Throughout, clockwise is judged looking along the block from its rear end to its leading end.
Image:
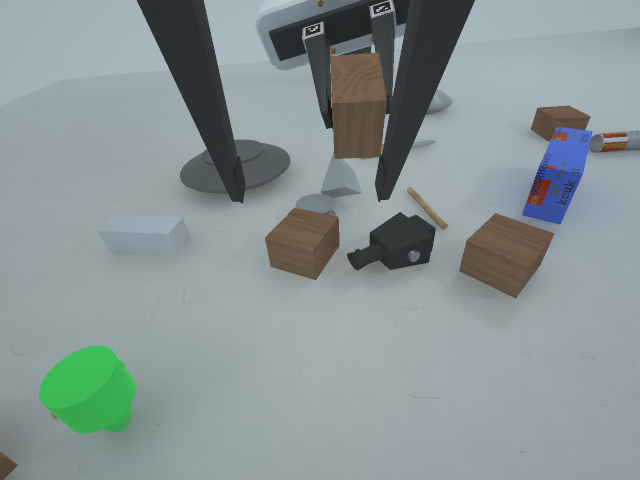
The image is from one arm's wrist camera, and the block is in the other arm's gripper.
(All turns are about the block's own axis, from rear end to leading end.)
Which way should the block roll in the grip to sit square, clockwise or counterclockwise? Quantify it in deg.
clockwise, 13°
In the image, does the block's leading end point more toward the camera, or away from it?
toward
